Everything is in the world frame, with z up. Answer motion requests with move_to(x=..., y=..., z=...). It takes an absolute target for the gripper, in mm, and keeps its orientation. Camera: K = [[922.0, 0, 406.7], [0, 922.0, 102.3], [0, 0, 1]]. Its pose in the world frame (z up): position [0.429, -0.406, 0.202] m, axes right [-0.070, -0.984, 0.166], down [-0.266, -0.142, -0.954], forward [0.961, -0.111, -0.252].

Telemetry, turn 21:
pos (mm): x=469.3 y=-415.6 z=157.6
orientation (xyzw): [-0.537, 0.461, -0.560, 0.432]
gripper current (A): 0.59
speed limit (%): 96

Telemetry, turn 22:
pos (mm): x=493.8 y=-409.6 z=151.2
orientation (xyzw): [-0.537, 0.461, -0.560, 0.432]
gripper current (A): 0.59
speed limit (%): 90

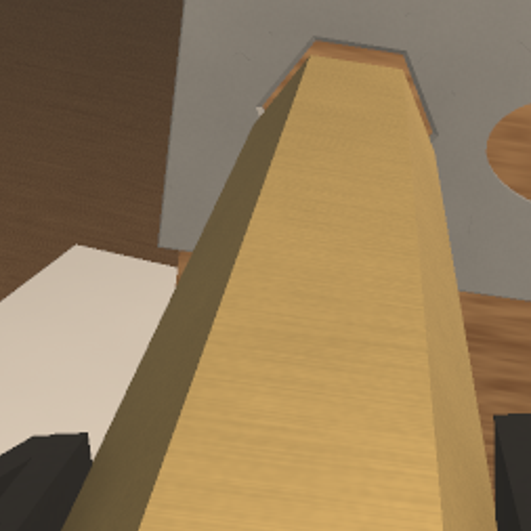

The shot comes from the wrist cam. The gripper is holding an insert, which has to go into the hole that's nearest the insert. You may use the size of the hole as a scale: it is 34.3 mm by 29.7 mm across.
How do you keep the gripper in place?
move_to(x=493.8, y=-409.6, z=151.2)
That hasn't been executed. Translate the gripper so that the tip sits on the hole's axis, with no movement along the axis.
move_to(x=493.8, y=-409.7, z=151.3)
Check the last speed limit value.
90%
